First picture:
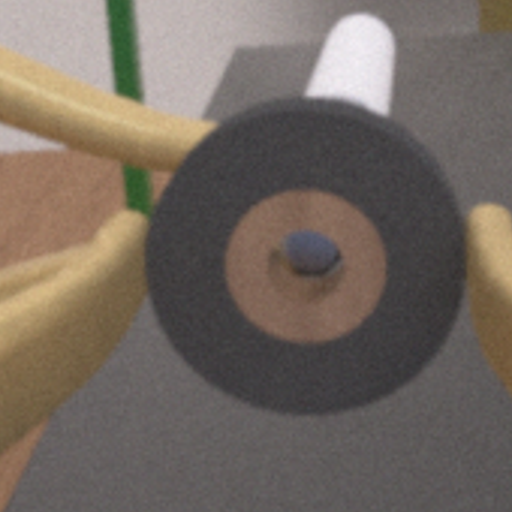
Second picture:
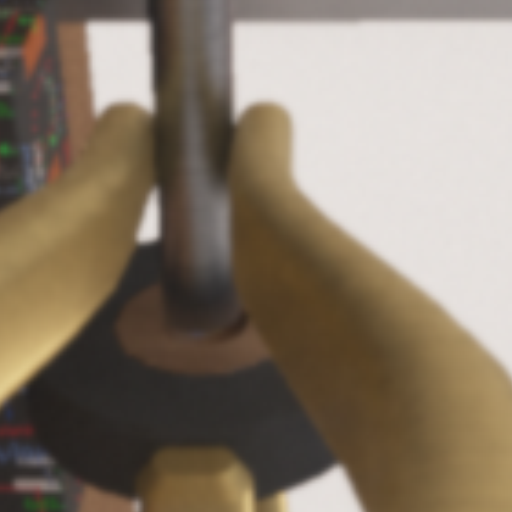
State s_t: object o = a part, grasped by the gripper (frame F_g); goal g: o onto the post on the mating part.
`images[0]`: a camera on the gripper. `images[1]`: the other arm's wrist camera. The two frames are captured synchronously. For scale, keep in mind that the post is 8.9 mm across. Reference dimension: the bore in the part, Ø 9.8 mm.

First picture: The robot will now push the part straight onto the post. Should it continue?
Yes. It's lined up and straight, so guide it straight on.
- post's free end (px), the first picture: (311, 246)
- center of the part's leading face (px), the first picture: (311, 244)
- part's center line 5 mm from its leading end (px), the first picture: (308, 256)
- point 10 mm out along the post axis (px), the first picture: (305, 271)
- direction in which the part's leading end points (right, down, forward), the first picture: [-0.01, -0.24, 0.97]
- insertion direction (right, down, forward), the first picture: [0.00, -0.25, 0.97]
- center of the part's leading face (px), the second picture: (205, 320)
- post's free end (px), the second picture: (201, 318)
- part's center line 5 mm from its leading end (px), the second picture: (206, 357)
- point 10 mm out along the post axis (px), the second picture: (204, 392)
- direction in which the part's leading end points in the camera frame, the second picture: [0.00, -0.91, -0.40]
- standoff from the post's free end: 0.03 cm
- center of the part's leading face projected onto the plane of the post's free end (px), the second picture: (205, 318)
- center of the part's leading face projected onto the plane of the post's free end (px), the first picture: (311, 244)
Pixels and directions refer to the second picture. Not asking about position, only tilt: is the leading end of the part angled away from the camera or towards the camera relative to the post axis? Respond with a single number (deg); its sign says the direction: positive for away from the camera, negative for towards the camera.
0
